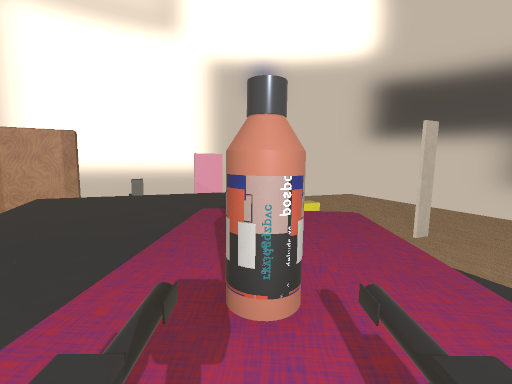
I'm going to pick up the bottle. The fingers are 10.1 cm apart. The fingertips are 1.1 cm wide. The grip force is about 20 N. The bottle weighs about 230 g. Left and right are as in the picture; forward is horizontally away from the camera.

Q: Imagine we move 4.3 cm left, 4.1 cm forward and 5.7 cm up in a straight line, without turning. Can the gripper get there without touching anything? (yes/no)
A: no
